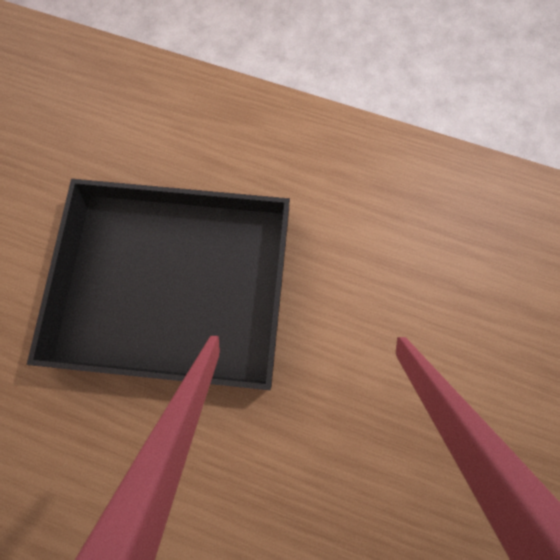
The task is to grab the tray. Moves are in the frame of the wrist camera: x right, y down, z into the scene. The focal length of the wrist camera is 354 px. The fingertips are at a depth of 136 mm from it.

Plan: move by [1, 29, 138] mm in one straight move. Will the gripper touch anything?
No

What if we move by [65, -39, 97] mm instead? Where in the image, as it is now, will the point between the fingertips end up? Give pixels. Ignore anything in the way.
[394, 258]

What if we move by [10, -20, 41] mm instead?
[321, 290]

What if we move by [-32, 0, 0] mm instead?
[222, 344]
